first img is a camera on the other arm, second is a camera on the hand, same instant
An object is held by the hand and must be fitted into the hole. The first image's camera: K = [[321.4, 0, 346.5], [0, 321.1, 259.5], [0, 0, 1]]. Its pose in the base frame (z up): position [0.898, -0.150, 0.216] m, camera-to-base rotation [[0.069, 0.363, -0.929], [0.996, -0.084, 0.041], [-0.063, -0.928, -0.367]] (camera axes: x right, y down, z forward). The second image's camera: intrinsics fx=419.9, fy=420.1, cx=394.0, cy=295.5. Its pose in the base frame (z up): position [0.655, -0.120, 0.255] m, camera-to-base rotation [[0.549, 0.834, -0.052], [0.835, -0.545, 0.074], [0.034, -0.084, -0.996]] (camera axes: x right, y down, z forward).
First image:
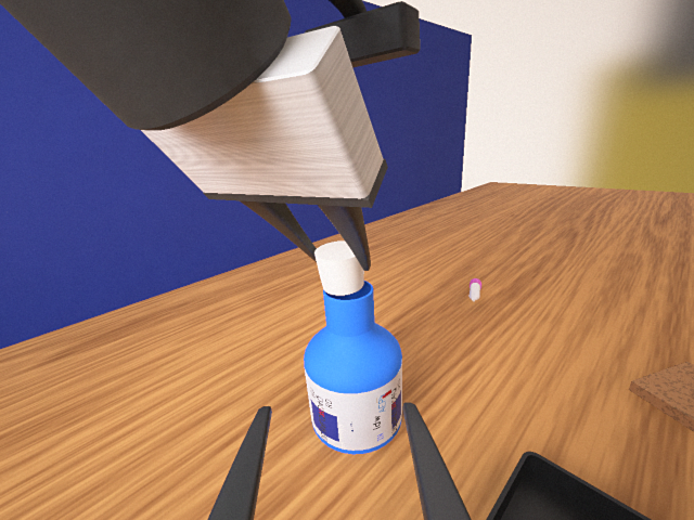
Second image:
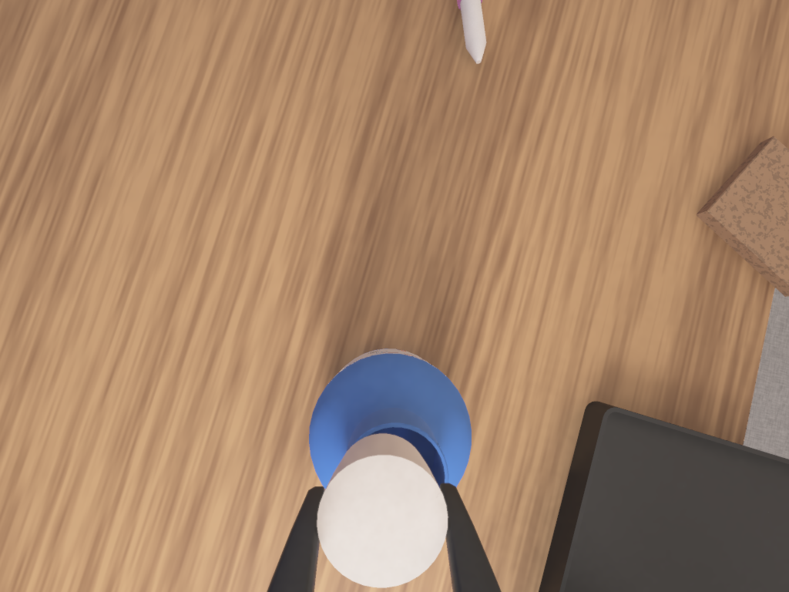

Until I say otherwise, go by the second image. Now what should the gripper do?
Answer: Tilt the object's rear end 3° toward the viewer, pivoting on its leading end. Shift the object 4.1 mm to the right and 0.9 mm away from the viewer. Then push it straight in.
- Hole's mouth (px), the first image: (348, 288)
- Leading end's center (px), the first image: (343, 284)
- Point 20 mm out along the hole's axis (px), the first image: (346, 262)
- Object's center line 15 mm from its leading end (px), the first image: (341, 265)
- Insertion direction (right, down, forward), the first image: [0.06, 0.93, 0.37]
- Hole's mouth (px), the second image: (395, 478)
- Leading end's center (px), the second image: (382, 478)
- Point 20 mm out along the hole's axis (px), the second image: (397, 503)
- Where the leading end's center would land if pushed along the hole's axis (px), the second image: (382, 476)
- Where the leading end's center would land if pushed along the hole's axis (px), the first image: (343, 287)

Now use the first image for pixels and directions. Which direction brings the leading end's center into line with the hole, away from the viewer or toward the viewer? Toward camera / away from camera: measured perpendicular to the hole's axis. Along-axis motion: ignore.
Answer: Toward

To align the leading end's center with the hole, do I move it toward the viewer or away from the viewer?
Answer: Toward

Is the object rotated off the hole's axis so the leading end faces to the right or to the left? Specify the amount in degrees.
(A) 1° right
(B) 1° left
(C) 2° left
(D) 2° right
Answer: D

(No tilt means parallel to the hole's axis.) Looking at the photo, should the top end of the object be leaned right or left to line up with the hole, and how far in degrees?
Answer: Right, 2°
